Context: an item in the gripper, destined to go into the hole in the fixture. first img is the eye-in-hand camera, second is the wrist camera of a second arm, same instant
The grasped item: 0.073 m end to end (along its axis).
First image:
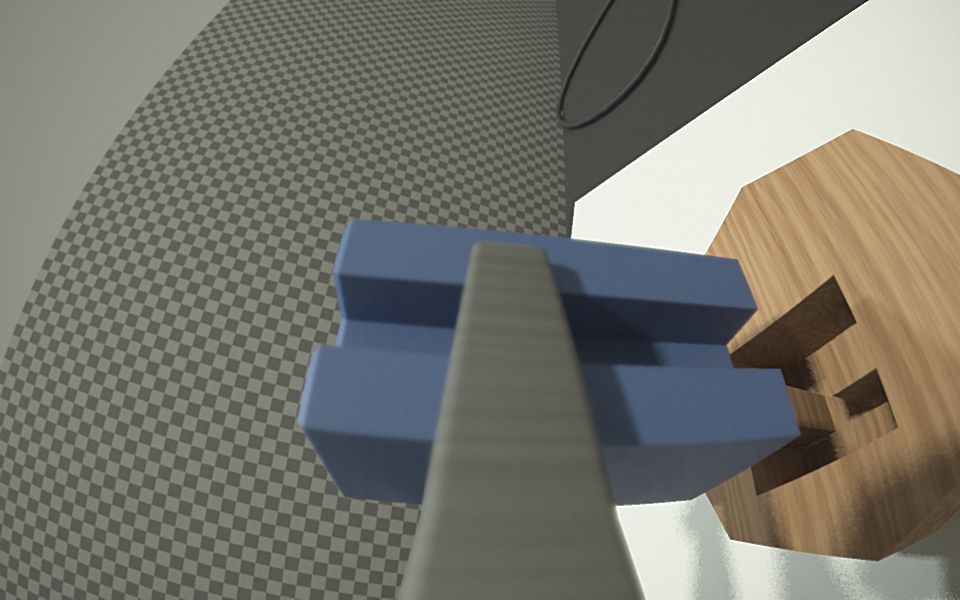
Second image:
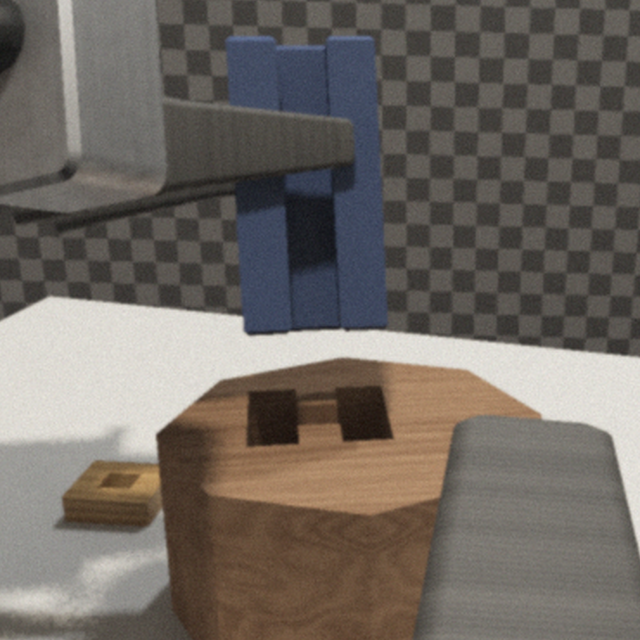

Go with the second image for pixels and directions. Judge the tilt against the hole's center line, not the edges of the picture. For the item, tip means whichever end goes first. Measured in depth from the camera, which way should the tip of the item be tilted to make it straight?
Away from the camera

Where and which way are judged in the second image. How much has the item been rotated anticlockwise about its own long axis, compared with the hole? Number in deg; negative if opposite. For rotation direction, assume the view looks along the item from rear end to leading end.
0

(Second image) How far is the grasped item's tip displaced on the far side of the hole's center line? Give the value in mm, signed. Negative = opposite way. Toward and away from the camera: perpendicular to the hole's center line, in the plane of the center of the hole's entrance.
+6.2

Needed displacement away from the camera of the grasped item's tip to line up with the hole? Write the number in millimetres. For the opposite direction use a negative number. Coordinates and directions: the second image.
-6.2

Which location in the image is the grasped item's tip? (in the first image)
[723, 388]

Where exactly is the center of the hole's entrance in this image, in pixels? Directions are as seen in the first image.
[800, 388]

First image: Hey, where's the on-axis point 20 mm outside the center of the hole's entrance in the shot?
[751, 375]

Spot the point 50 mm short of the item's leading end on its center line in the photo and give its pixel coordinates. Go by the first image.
[472, 380]

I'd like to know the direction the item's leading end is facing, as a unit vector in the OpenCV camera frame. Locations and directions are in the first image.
[0.99, 0.08, 0.08]

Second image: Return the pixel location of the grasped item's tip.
[314, 330]

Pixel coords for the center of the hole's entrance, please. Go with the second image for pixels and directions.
[318, 414]

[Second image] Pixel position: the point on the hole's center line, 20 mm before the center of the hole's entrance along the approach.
[315, 344]

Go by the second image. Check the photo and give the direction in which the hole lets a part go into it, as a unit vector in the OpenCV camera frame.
[-0.02, 0.92, 0.38]

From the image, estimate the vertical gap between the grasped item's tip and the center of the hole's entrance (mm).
21.9 mm

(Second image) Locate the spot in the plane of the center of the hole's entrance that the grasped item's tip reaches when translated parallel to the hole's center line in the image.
[317, 405]

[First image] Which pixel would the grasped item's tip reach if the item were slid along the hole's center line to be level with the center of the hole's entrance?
[779, 400]

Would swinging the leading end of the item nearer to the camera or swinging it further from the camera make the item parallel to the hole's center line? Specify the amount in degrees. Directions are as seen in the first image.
Further, 13°

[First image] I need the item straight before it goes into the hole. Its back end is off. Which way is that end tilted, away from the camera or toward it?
Away from the camera.
